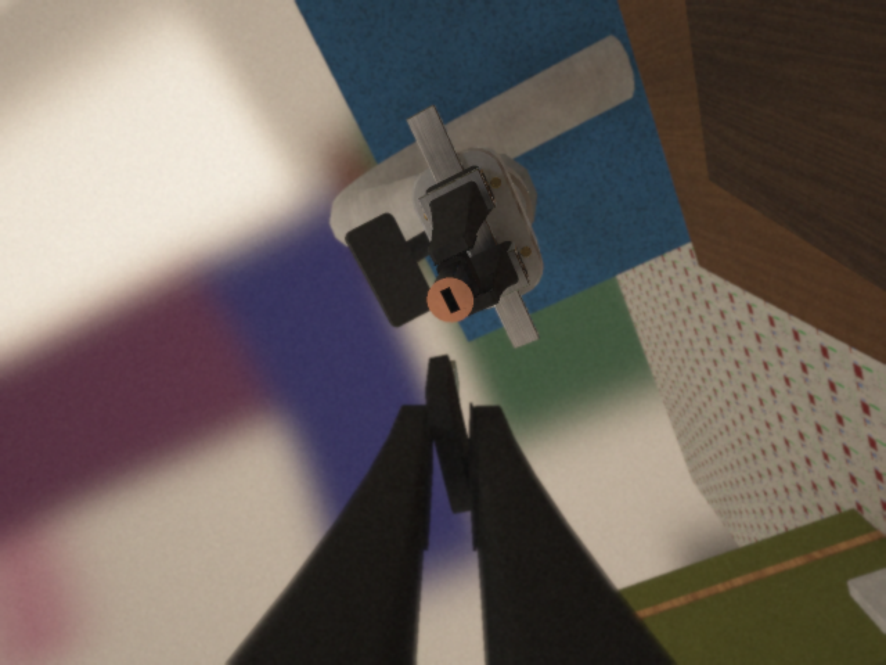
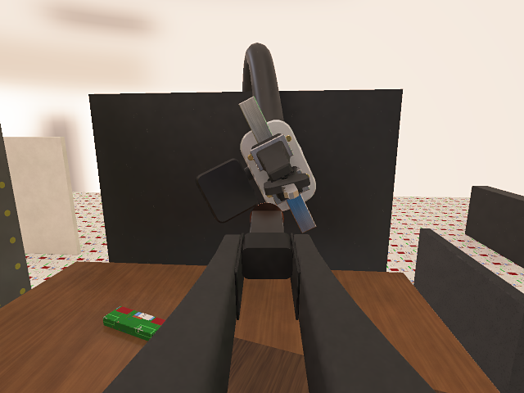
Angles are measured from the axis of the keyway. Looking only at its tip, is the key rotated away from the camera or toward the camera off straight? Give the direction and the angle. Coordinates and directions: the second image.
Toward the camera, 7°

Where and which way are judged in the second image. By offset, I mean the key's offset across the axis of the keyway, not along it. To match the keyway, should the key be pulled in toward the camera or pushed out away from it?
Pushed out

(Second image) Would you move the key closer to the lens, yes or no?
No

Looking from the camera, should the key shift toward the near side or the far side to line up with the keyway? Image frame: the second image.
Far side

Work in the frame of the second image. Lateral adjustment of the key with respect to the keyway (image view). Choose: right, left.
Left

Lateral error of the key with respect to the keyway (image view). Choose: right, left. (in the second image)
Right

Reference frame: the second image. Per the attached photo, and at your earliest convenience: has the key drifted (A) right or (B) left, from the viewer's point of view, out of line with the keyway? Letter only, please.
A
